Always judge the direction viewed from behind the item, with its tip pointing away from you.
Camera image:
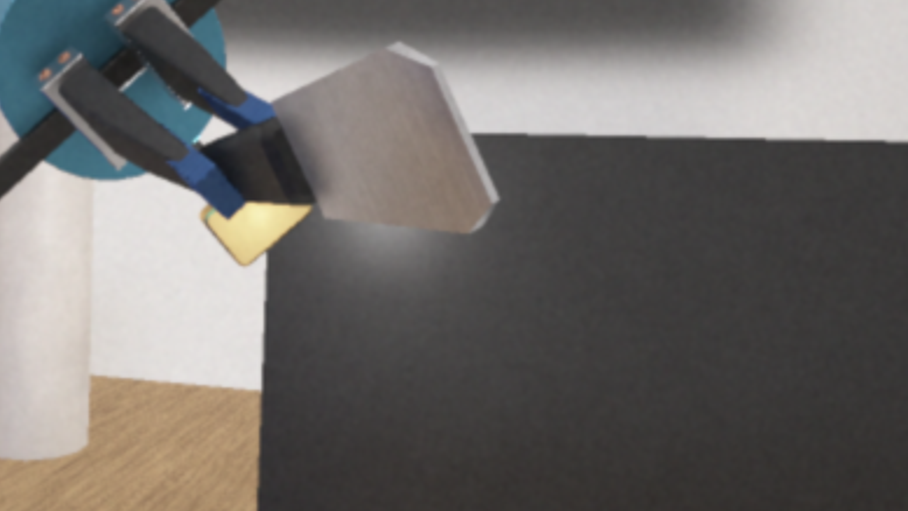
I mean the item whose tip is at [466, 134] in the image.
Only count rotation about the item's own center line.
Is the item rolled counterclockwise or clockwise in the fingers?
Counterclockwise
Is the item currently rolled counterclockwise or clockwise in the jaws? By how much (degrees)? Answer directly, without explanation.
Counterclockwise, 17 degrees
